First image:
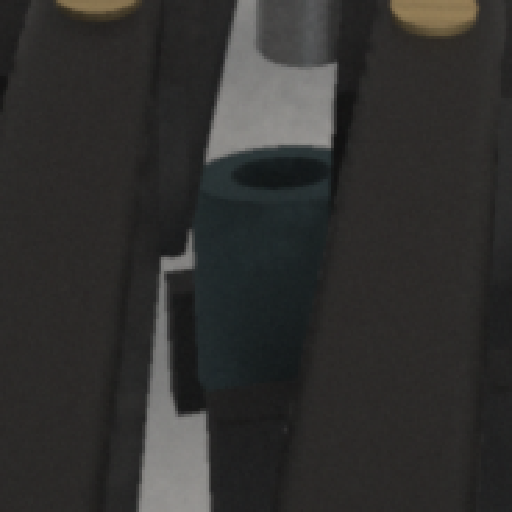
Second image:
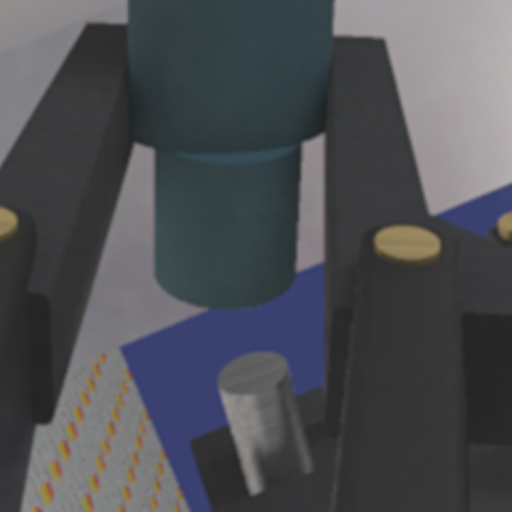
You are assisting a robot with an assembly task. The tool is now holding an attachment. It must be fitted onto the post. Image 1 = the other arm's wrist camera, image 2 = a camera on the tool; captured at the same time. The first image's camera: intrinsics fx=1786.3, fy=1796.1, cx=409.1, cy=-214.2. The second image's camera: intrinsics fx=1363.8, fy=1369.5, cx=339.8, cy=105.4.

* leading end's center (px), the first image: (281, 172)
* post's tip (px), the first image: (303, 43)
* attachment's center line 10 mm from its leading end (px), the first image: (286, 294)
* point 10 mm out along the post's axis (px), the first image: (300, 155)
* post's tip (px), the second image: (252, 373)
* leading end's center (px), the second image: (225, 272)
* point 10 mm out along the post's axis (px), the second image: (230, 292)
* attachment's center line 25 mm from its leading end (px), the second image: (231, 45)
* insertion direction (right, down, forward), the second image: [0.20, 0.90, 0.40]
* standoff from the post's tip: 11.5 mm
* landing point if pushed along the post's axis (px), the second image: (250, 365)
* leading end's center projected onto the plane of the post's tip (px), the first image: (284, 43)

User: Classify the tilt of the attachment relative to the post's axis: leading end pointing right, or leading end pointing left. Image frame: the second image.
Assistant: left

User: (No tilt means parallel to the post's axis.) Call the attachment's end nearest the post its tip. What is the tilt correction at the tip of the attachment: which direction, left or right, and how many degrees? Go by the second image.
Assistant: Right, 15°

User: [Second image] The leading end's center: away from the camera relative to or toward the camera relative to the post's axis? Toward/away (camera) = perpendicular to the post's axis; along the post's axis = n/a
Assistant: away

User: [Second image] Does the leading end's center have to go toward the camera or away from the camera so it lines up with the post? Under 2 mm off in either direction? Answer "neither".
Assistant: neither

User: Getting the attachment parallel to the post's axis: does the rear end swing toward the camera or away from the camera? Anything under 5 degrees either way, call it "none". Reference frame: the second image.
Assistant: none

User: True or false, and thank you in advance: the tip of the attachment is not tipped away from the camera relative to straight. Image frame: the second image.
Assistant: False
